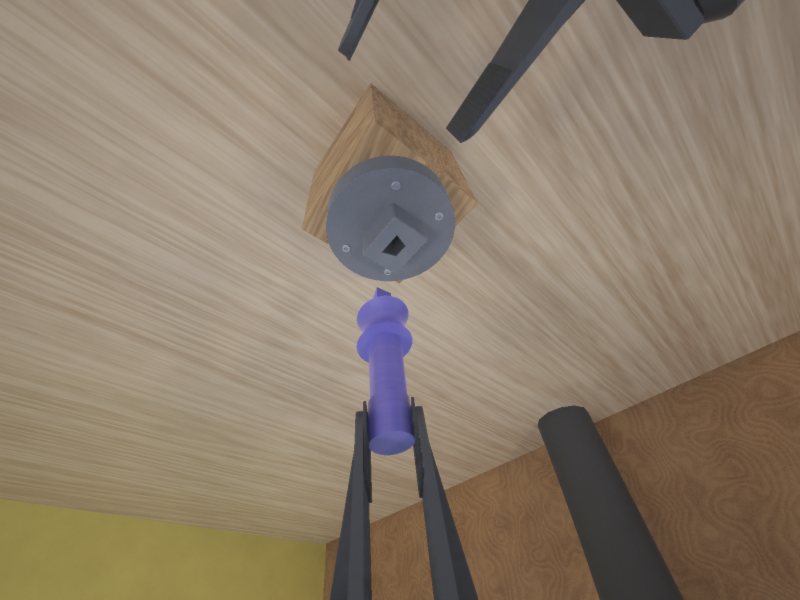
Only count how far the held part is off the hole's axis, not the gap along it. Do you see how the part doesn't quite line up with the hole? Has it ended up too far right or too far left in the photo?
It's ended up too far left.

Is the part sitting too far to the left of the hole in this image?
Yes

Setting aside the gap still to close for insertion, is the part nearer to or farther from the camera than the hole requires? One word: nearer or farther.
farther

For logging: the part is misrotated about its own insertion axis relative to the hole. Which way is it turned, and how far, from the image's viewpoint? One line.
counterclockwise 22 degrees
